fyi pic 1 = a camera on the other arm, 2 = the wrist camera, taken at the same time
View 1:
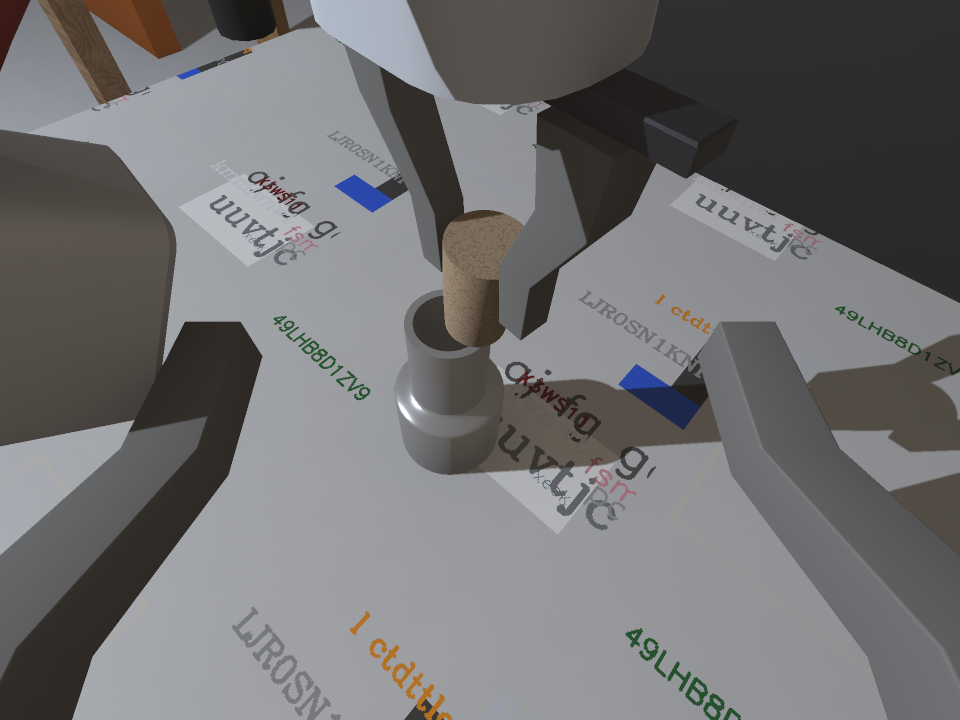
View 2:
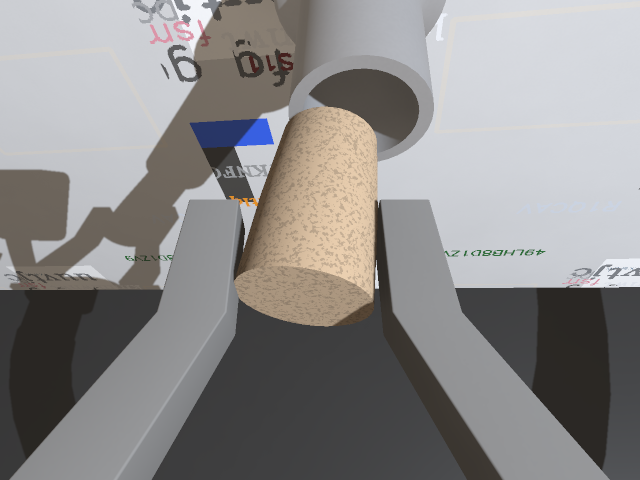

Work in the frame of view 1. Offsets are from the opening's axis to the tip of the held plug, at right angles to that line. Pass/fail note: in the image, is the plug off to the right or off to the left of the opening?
Off to the right
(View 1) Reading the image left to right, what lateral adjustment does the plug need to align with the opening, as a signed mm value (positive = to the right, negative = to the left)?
-9.8 mm
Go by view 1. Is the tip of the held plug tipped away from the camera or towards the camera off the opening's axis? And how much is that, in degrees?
4 degrees away
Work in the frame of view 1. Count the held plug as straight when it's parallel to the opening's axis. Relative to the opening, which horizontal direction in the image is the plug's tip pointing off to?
Left
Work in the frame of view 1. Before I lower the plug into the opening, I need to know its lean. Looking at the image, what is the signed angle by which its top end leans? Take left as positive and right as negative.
-4°
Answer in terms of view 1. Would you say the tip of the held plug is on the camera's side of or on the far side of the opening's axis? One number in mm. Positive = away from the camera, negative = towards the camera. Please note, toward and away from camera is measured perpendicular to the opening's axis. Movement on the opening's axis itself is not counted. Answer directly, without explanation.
-0.1
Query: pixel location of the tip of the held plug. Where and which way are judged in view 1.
(475, 320)
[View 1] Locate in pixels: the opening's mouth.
(448, 322)
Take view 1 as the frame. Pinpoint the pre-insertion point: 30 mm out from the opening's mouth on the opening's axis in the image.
(447, 262)
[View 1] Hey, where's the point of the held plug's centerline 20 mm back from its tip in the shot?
(481, 286)
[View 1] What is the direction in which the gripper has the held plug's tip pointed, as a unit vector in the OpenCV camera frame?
[-0.10, 0.50, 0.86]
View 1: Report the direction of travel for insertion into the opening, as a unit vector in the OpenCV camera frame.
[-0.04, 0.56, 0.83]
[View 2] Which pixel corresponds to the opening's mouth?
(359, 116)
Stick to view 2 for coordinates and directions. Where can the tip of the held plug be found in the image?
(329, 142)
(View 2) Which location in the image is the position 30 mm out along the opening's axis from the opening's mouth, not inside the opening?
(360, 231)
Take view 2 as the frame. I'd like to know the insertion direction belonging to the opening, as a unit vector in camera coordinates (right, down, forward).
[0.05, -0.85, 0.52]
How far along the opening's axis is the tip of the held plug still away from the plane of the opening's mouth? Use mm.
1.2 mm
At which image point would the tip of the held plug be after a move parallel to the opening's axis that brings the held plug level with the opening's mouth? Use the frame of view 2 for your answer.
(329, 138)
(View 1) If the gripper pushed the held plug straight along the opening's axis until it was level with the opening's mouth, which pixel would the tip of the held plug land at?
(475, 322)
